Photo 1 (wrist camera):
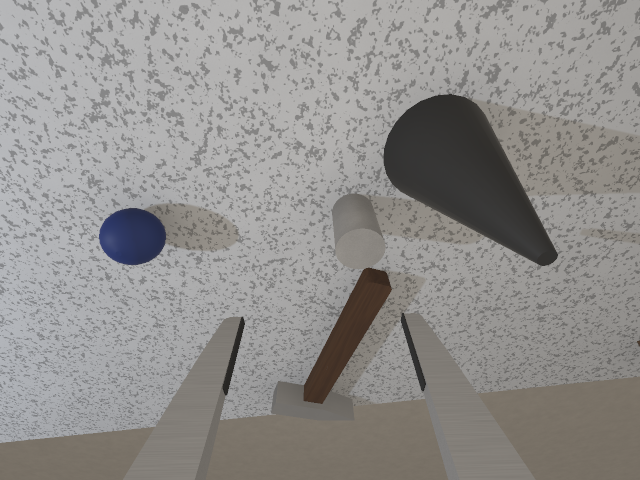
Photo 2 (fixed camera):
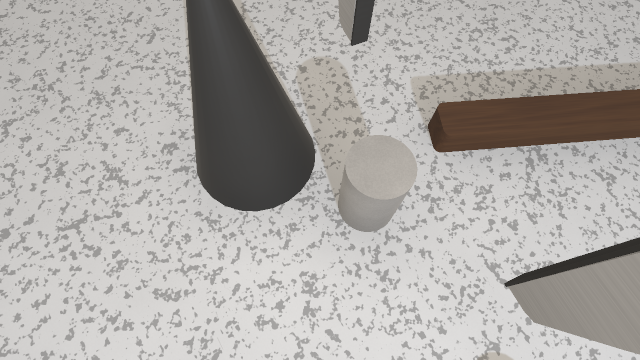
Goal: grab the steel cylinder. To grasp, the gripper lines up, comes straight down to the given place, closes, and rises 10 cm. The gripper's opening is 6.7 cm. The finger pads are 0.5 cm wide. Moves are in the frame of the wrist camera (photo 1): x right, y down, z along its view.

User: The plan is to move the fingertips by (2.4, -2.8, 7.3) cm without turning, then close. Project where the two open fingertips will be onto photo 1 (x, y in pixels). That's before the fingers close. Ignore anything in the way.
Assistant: (306, 249) and (407, 247)

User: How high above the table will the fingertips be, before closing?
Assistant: 4.8 cm

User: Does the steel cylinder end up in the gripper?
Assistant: Yes

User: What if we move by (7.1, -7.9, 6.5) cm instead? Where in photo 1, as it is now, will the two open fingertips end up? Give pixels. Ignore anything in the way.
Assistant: (380, 169) and (484, 167)

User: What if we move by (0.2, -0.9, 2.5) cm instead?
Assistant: (260, 290) and (392, 287)

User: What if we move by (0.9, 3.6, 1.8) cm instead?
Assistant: (271, 383) and (408, 380)

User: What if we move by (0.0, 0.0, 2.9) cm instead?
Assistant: (258, 304) and (385, 302)

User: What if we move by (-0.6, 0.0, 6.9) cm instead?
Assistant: (262, 291) and (364, 289)

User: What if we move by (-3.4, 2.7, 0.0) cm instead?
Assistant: (165, 383) and (322, 380)

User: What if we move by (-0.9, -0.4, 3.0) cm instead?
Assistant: (241, 297) and (368, 294)

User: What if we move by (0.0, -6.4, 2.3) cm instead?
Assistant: (255, 181) and (388, 178)
